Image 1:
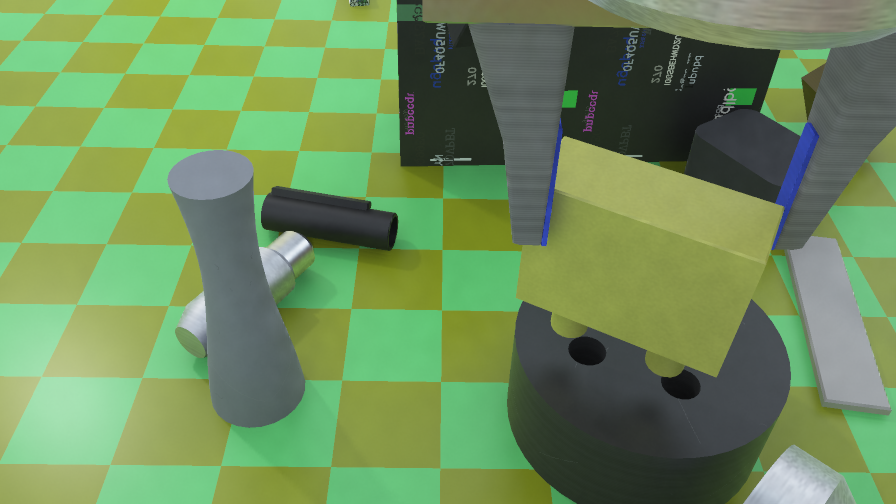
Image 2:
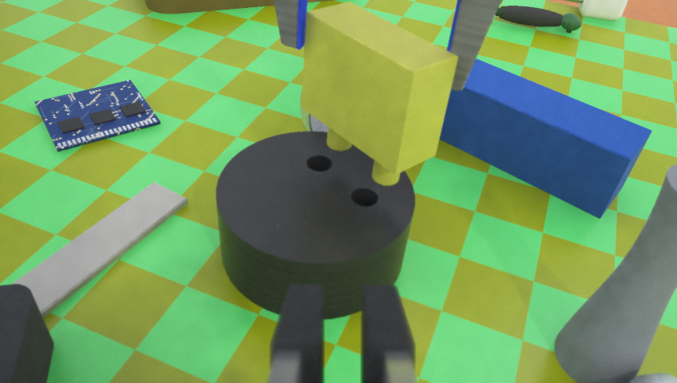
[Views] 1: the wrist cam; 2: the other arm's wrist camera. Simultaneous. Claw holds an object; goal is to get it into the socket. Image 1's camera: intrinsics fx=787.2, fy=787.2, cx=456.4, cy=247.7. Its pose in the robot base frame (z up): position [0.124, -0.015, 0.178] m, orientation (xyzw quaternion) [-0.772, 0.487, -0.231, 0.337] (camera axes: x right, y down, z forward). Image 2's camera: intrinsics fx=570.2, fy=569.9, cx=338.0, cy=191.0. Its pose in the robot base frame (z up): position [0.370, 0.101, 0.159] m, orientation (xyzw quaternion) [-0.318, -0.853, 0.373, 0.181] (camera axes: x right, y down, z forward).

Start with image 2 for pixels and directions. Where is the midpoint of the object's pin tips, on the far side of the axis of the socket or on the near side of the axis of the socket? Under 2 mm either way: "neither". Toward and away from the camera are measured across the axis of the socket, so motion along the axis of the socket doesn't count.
neither

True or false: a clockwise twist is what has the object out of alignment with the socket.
True

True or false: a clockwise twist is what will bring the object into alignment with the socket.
False

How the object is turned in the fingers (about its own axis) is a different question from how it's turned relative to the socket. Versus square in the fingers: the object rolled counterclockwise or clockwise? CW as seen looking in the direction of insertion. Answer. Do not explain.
clockwise

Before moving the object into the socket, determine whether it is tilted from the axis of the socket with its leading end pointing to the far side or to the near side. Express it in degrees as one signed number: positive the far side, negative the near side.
-2

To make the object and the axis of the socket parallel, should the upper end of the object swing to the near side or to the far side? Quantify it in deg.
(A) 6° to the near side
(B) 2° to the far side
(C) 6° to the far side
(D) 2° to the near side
D

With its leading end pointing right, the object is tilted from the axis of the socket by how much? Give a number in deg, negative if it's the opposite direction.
0

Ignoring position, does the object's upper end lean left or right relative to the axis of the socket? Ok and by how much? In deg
0°

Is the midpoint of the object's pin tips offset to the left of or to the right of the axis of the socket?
right
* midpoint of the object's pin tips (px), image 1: (615, 343)
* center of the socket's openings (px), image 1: (633, 366)
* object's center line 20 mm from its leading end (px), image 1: (631, 286)
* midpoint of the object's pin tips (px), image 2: (361, 161)
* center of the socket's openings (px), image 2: (341, 179)
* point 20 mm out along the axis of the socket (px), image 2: (345, 133)
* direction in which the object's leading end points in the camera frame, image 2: [-0.08, 0.78, 0.62]
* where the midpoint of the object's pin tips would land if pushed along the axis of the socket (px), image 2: (358, 182)
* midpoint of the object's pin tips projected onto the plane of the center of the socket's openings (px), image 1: (608, 370)

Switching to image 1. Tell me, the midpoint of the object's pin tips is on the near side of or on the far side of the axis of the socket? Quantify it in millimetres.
3 mm to the near side
